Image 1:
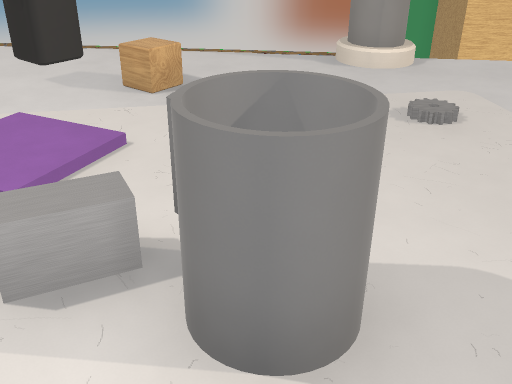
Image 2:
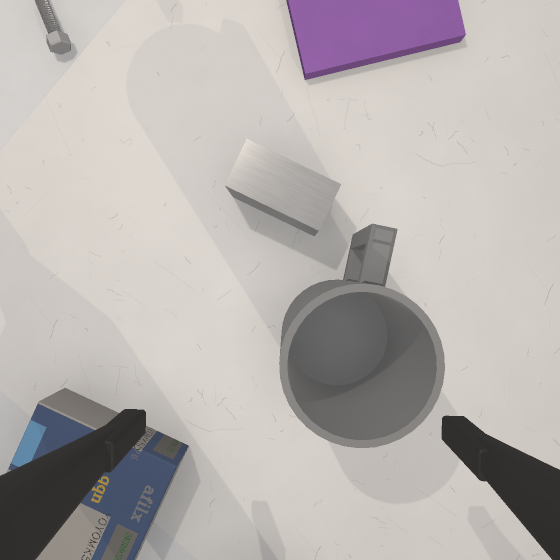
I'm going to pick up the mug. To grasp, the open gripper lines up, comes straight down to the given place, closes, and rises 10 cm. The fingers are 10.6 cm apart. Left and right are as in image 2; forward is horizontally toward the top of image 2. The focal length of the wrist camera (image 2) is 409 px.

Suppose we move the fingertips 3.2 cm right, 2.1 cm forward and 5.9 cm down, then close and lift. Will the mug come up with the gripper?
Yes.

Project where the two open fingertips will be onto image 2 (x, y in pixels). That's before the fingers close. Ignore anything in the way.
[248, 336] and [461, 340]

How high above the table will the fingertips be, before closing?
6.1 cm
